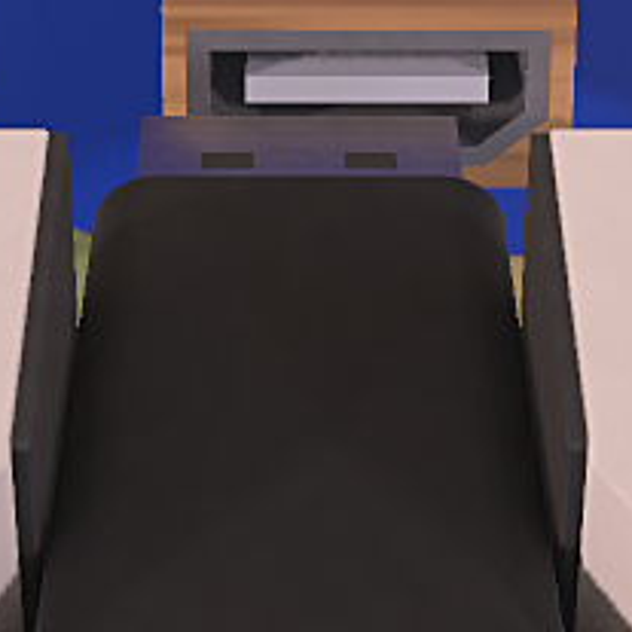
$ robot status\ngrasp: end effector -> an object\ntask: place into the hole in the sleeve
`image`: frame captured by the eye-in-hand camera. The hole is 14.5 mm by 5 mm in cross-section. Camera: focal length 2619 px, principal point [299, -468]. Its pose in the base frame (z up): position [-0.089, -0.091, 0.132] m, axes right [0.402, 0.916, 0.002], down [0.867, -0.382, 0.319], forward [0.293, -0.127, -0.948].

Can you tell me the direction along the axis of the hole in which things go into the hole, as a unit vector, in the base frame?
[0.00, 0.00, -1.00]

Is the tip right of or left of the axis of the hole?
left

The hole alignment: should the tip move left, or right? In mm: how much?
right, 3.2 mm

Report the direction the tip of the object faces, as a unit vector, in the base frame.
[0.05, -0.02, -1.00]

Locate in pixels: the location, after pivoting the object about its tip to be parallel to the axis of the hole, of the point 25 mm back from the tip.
[300, 537]

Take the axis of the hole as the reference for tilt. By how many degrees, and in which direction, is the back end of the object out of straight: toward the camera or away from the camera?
3°, toward the camera

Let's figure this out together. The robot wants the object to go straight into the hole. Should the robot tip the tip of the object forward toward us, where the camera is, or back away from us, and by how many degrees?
Forward toward us, 3 degrees.

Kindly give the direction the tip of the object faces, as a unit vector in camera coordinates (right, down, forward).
[0.00, -0.27, 0.96]

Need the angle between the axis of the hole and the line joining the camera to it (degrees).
31°

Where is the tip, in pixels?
[298, 158]

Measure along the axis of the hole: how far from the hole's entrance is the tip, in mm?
2.9 mm

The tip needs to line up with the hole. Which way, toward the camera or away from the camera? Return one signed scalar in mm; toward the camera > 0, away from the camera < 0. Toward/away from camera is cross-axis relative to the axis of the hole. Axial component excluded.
1.2

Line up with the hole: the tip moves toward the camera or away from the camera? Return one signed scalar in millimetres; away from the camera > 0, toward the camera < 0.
-1.2

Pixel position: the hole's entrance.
[368, 98]

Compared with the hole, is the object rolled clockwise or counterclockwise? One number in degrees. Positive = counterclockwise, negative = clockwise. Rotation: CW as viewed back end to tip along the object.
0

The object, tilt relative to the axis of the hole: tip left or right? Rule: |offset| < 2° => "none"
none

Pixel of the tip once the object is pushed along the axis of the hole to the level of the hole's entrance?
[298, 123]

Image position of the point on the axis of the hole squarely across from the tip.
[369, 132]

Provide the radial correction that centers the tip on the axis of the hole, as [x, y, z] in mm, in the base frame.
[0.1, 3.4, 0.0]

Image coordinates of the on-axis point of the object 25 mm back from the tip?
[299, 508]
